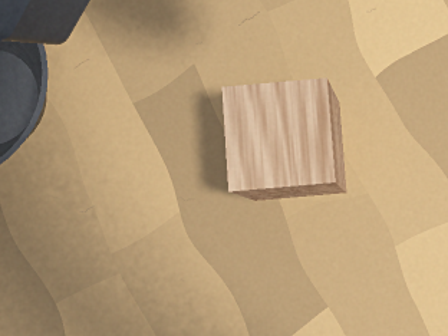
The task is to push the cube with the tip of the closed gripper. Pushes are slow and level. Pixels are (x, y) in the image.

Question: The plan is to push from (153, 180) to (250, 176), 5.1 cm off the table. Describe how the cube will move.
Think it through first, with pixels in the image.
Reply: In the image, it goes mostly right.
The center of mass is at (288, 143). Projected to the push's height, it's at (281, 137).
The push's line passes below the center of mass.
Pushing right, below the center of mass, turns it counterclockwise.
Answer: It slides, and turns counterclockwise by about 20° (seen from above).
